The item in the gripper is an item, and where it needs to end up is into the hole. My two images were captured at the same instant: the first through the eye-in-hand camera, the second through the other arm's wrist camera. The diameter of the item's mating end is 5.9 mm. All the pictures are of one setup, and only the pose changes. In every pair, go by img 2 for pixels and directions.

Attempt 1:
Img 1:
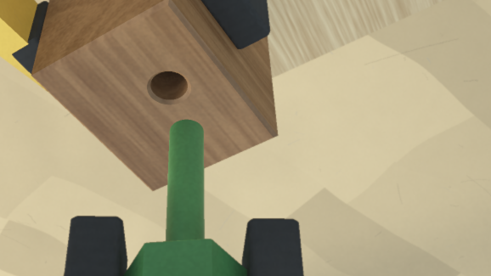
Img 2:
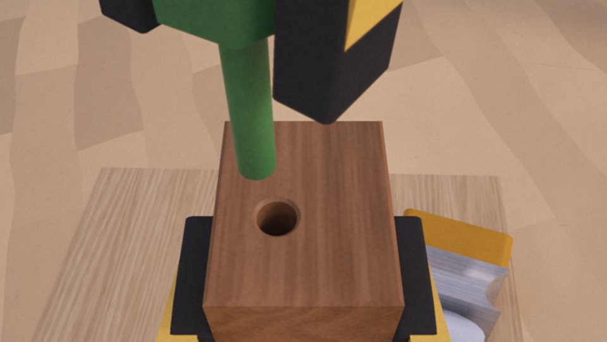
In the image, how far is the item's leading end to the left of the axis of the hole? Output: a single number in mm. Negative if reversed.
2.4

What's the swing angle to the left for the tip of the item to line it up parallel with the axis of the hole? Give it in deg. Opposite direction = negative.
0

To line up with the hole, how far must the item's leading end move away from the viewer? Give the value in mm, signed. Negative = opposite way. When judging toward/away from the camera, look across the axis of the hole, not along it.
-2.4

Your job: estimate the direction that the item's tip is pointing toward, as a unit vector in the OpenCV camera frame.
[0.00, 0.61, 0.79]

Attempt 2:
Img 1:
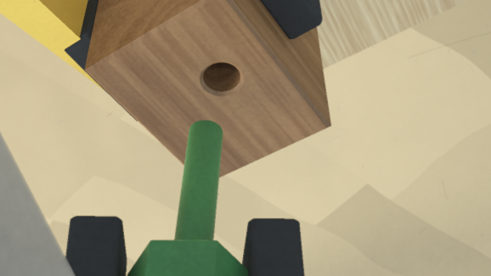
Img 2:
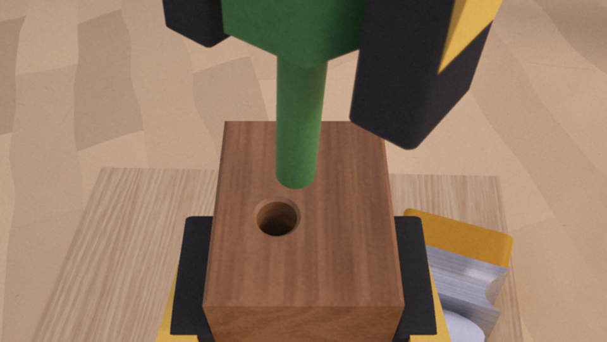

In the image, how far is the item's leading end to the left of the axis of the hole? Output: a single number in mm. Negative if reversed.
-3.2

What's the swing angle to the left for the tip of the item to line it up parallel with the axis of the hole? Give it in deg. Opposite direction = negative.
-3

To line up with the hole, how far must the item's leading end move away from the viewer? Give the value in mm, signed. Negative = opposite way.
0.2

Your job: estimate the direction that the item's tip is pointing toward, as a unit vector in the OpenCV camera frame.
[-0.05, 0.58, 0.81]

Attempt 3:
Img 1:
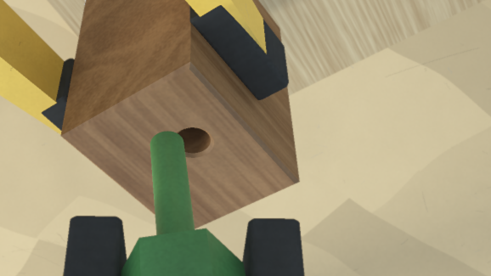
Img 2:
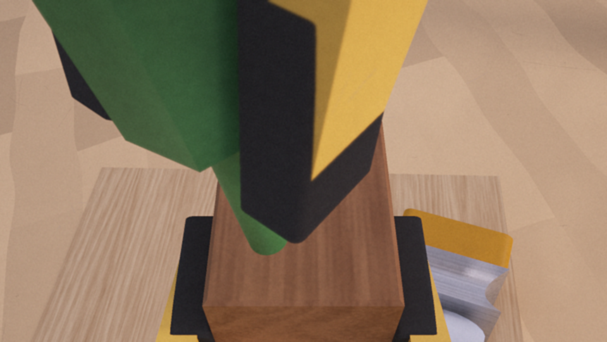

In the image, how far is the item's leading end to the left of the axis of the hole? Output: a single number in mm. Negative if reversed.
1.4

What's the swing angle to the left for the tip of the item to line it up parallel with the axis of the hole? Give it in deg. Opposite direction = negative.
8

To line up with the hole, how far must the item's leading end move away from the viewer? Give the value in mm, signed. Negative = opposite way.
8.4

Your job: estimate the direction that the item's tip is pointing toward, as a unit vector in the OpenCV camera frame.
[0.14, 0.57, 0.81]

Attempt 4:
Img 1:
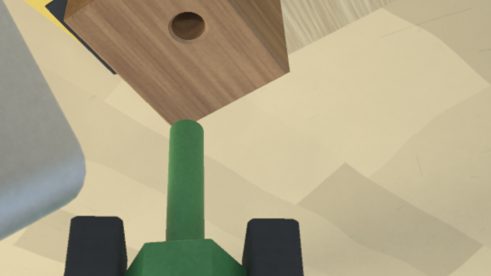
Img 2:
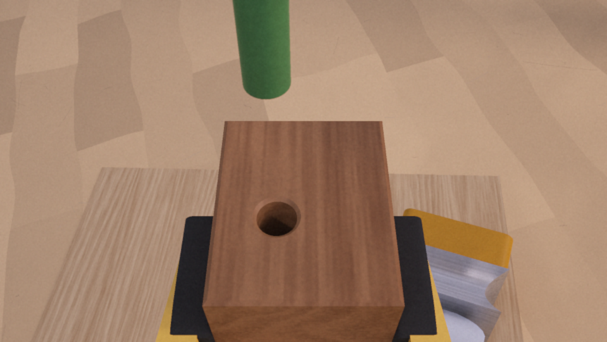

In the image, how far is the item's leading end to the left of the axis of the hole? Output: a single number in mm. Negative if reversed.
0.0

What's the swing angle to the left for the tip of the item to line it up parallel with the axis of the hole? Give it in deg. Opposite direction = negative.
0

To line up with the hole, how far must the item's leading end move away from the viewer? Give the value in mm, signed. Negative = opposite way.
0.0

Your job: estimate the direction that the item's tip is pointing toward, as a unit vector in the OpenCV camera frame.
[0.00, 0.61, 0.79]
